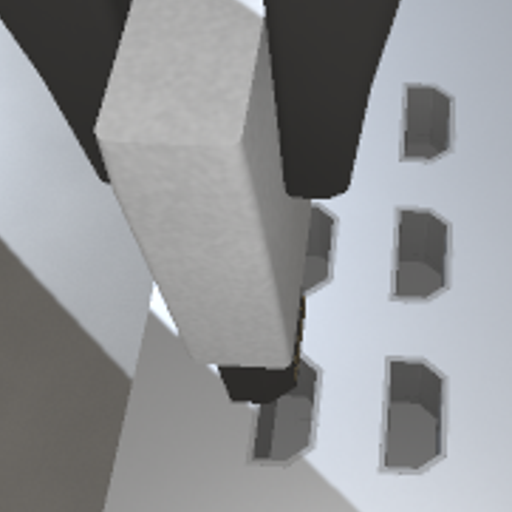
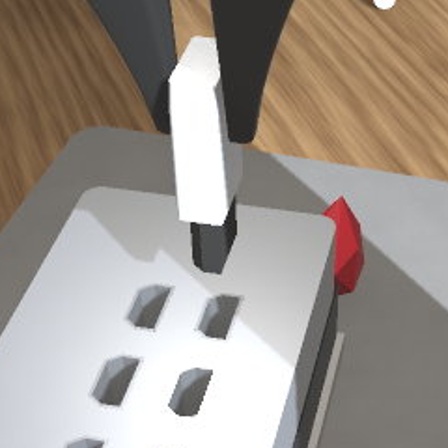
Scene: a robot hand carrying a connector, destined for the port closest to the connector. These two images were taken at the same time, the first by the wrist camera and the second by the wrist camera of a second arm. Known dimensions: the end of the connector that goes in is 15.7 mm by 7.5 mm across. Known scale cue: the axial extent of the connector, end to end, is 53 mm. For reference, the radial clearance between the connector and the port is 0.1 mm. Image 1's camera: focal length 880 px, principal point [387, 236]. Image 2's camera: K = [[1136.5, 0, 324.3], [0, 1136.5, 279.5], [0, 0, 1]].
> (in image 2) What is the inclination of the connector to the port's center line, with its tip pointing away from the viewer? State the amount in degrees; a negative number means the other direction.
+0.1

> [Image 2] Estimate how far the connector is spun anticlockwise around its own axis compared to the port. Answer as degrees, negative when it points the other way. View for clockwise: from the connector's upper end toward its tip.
0.0
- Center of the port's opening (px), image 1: [286, 406]
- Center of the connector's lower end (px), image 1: [271, 344]
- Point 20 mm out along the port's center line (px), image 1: [272, 348]
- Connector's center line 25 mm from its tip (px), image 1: [243, 238]
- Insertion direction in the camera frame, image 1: [-0.01, 0.52, 0.85]
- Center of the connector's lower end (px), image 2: [214, 252]
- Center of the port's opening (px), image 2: [218, 316]
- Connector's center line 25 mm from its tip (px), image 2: [209, 168]
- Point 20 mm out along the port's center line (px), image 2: [214, 256]
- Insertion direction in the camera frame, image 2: [-0.02, 0.75, 0.66]
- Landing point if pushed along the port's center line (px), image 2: [218, 316]
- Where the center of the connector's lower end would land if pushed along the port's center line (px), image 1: [286, 406]

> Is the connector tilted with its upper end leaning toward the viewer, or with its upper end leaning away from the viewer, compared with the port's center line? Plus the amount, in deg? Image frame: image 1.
0.1° away
